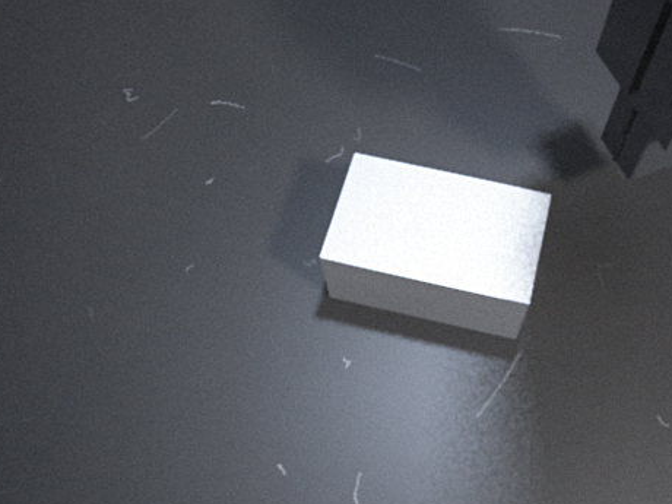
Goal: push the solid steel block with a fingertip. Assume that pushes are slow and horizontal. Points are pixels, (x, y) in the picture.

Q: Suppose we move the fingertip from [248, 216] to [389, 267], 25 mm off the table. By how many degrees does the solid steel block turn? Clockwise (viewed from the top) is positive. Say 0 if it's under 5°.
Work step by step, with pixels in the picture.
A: In the picture, it goes mostly right.
The center of mass is at [436, 247]. Projected to the push's height, it's at [437, 234].
The push's line passes below the center of mass.
Pushing right, below the center of mass, turns it counterclockwise.
Answer: -28
